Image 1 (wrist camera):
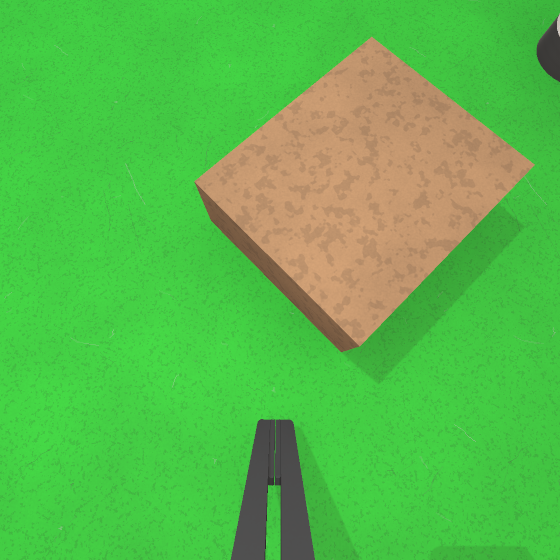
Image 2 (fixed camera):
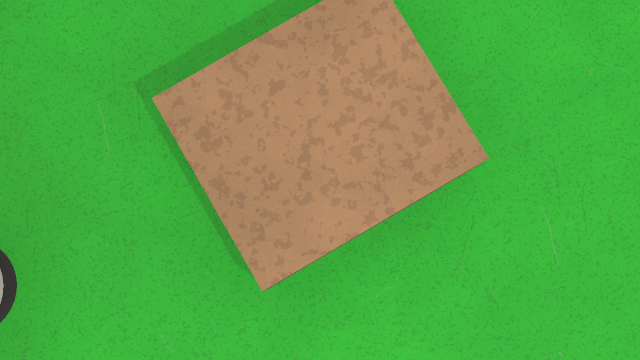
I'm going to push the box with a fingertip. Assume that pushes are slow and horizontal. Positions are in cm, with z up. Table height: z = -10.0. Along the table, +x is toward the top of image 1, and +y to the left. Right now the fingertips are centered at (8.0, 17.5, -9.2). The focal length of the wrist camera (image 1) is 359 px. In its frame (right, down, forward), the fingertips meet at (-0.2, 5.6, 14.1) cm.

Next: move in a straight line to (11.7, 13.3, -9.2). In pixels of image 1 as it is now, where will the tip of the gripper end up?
(376, 329)

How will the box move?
It slides, and turns counterclockwise by about 10° (seen from above).
